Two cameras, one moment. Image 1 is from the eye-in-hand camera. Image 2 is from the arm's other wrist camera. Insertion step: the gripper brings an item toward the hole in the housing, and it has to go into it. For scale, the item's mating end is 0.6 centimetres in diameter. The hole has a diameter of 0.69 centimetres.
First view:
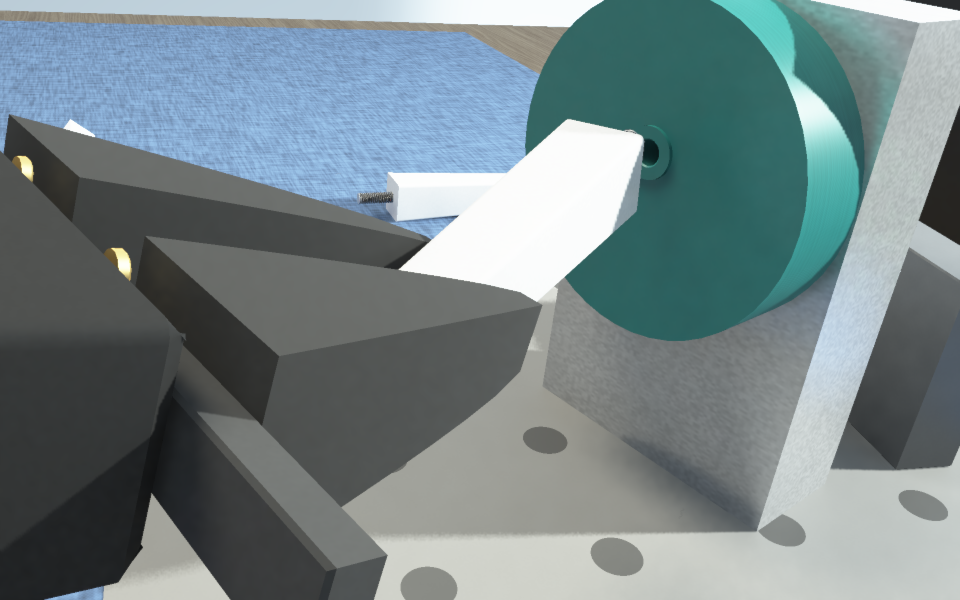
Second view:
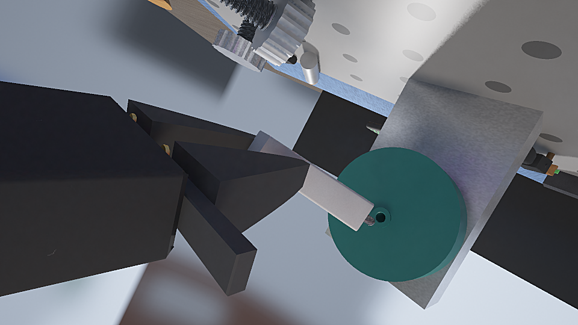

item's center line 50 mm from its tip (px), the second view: x=324, y=190
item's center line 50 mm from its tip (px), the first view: x=538, y=222
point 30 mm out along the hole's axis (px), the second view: x=362, y=213
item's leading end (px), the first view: x=630, y=140
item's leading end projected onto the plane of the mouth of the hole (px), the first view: x=652, y=136
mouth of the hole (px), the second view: x=380, y=217

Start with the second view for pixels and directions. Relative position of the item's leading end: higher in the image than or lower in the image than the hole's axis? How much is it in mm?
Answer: lower, 4.3 mm

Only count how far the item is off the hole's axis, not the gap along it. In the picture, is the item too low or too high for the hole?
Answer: It's too low in the picture.

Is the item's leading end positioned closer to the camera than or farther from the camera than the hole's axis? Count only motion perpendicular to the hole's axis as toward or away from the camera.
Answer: farther

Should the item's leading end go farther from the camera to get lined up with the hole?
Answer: no
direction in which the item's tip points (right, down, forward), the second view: [0.71, 0.48, 0.51]

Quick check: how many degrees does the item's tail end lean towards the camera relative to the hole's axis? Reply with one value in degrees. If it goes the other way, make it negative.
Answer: -15

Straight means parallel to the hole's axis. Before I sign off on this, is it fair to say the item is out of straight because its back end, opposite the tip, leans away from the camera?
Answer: Yes
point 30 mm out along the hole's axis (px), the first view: x=568, y=168

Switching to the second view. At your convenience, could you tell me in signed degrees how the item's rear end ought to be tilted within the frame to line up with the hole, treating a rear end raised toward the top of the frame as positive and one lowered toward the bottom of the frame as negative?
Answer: -15°

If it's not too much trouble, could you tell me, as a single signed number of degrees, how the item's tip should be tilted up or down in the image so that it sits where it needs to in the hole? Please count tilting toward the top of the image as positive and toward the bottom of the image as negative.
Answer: +15°
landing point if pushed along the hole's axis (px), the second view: x=376, y=222
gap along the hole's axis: 8.9 mm
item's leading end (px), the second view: x=371, y=221
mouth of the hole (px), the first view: x=647, y=153

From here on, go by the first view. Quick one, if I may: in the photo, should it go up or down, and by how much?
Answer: Down, 4.1 mm

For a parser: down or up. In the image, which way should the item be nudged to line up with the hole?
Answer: down
